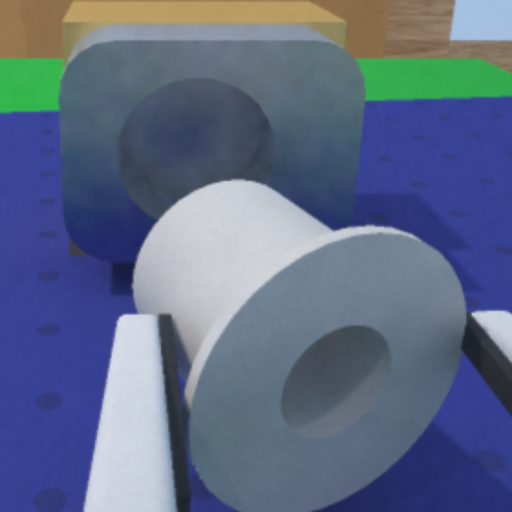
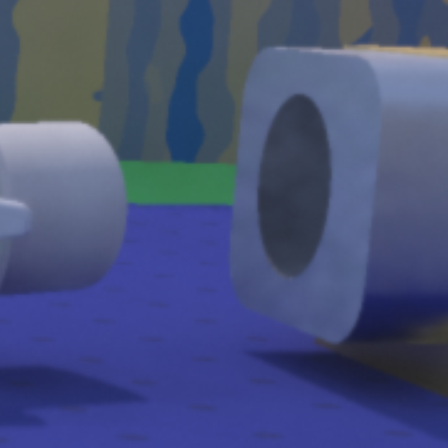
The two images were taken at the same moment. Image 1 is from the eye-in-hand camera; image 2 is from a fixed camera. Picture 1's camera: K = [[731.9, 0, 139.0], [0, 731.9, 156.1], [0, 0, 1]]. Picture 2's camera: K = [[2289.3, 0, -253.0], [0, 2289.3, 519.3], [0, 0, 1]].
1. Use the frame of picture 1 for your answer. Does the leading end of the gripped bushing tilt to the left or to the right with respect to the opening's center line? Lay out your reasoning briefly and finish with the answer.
Leading end at (220, 268)
30 mm back along its center line: (323, 369)
If it were straight, that would be at (247, 373)
The difference has a component of 75.9 px to the right
At about 7.41 px/mm, that's 75.9 / 7.41 = 10.2 mm
Its back end leans asin(10.2 / 30) = 20° that way, so its leading end points to the left
So: Left

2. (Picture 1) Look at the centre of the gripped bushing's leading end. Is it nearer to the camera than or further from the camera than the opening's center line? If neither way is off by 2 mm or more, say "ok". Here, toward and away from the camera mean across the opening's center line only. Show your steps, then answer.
Picture 1: leading end at (220, 268), opening at (196, 155)
Picture 2: leading end at (73, 206), opening at (292, 186)
Let g be the gap along the axis, d the offset away from picture 1's camera, and s the offset to the right in picture 1
s ≈ -1.0 mm
In picture 1 it looks 19.8 mm out along the axis: 0.34 g + 0.94 d + 0.01 s = 19.8
In picture 2 it looks 41.6 mm out along the axis: 0.92 g - 0.07 d - 0.38 s = 41.6
Solving: g = 45.2 mm, d = 4.7 mm
So: Further

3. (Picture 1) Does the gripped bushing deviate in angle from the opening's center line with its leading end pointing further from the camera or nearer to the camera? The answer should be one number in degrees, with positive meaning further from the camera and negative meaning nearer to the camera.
-7
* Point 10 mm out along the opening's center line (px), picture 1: (200, 171)
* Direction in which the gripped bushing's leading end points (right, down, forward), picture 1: [-0.38, -0.33, 0.87]
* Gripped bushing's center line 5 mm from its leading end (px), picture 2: (52, 207)
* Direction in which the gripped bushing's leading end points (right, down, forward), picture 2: [0.86, -0.11, 0.49]
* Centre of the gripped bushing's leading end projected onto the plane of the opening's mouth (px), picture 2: (291, 211)
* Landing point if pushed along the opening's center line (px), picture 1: (196, 175)

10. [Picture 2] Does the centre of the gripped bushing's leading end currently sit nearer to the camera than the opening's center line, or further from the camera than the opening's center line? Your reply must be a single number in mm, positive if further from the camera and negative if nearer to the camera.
+0.1
